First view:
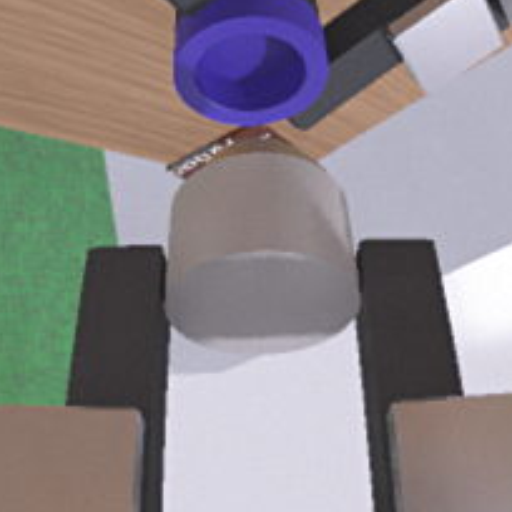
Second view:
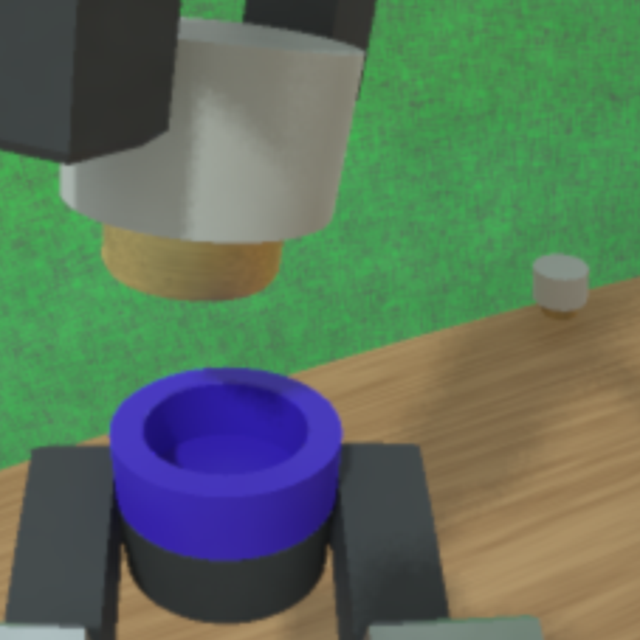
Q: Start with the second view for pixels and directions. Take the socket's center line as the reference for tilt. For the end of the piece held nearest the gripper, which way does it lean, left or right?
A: right
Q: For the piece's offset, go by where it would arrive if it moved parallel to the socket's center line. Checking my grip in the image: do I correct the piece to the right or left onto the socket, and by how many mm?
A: Right, 4.5 mm
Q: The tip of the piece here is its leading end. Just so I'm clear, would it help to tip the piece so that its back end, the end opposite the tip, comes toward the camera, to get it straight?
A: No
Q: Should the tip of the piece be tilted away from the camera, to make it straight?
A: No
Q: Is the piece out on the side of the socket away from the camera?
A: Yes
